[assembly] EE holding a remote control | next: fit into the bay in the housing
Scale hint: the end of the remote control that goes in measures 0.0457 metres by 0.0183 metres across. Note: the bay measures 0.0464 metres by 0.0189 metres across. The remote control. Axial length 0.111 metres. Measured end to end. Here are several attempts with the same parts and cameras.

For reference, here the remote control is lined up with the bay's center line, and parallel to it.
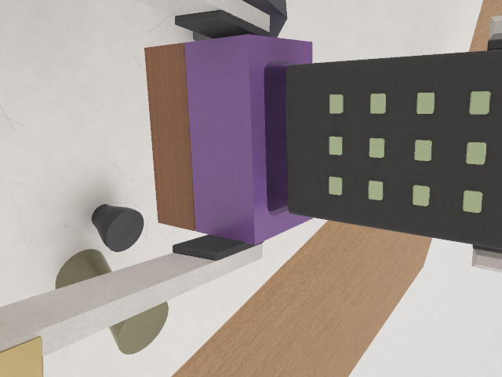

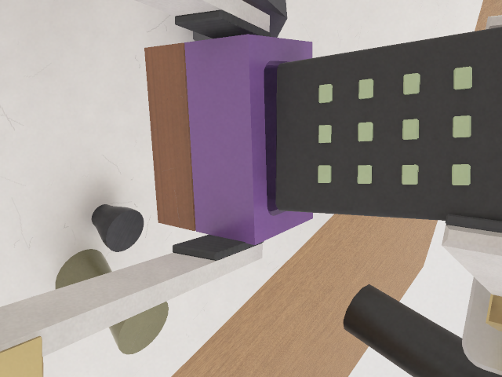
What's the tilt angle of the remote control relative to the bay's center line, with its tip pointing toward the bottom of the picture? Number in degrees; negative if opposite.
5

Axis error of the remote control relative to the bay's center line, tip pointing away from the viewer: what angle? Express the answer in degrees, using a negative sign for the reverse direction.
-2

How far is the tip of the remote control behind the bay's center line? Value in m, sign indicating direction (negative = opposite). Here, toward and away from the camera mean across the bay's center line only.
0.0000

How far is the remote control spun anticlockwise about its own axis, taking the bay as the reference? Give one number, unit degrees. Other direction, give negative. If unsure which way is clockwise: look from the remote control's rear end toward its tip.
-10

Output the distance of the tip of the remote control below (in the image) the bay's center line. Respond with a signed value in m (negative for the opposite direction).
-0.0001
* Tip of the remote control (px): [290, 138]
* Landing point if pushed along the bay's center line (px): [284, 138]
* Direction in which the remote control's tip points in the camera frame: [-0.81, -0.02, 0.59]
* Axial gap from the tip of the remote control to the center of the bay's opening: 0.0022 m

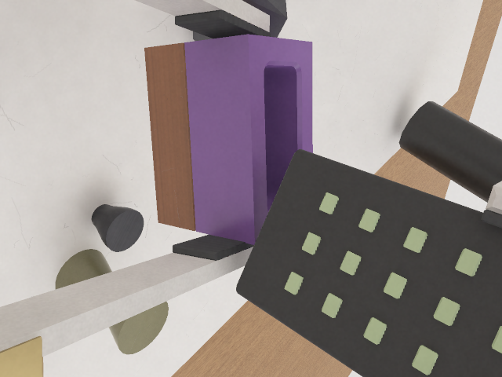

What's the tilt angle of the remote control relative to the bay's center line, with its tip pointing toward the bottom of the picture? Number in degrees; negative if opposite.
-13

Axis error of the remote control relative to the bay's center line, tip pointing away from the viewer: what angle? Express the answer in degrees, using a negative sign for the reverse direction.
2

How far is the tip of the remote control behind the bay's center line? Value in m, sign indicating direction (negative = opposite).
-0.0090

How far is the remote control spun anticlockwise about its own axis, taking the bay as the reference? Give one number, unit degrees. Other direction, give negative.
-24

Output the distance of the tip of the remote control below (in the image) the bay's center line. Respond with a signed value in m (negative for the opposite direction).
0.0269
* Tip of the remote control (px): [280, 224]
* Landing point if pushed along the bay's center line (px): [259, 220]
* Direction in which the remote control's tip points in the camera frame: [-0.72, -0.33, 0.61]
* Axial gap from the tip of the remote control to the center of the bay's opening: 0.0081 m

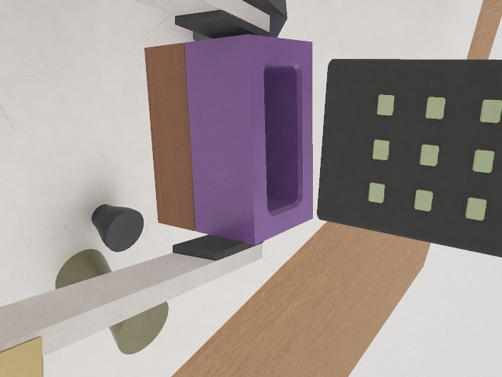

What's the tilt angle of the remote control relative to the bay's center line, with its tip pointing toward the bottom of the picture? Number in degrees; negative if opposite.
-3

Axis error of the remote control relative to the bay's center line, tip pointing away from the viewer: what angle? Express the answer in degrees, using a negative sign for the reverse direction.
-6

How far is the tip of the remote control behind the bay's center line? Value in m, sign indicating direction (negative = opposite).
-0.0026

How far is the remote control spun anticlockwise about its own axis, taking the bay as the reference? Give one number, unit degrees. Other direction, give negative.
-2

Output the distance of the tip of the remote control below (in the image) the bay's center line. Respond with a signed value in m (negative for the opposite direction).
-0.0002
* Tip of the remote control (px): [334, 140]
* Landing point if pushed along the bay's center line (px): [280, 137]
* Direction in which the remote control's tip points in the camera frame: [-0.84, -0.15, 0.52]
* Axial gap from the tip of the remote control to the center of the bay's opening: 0.0192 m

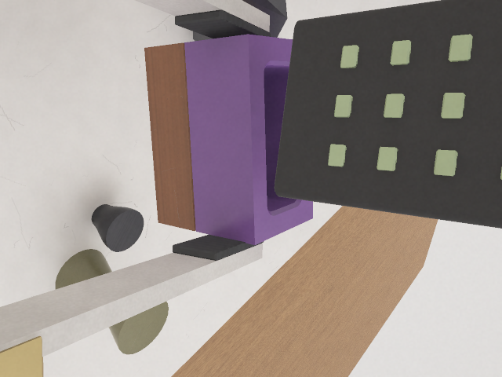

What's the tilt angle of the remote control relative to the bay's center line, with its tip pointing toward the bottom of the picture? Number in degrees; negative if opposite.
0

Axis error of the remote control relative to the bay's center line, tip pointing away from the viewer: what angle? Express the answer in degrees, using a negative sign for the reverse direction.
0

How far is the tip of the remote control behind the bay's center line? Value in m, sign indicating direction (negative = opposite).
-0.0178

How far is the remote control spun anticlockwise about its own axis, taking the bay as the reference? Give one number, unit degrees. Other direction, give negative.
-15

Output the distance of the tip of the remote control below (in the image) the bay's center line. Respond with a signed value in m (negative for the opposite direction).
-0.0075
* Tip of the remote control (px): [301, 113]
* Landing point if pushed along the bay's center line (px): [252, 113]
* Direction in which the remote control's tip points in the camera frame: [-0.78, -0.11, 0.61]
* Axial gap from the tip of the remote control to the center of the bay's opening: 0.0171 m

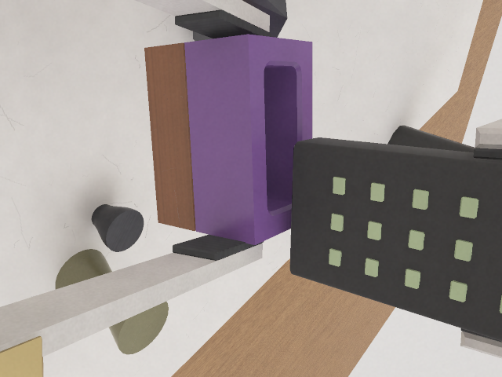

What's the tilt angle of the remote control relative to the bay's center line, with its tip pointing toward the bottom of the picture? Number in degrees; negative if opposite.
-3

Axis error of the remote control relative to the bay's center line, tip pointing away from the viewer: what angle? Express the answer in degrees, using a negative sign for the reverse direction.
-1

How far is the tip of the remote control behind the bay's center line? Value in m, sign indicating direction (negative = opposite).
0.0108

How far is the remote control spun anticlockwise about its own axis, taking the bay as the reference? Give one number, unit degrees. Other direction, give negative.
0

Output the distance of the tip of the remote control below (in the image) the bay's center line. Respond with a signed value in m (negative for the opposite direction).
0.0215
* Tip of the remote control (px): [305, 205]
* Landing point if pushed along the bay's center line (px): [295, 204]
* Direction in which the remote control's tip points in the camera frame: [-0.79, -0.15, 0.60]
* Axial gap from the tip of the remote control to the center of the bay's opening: 0.0039 m
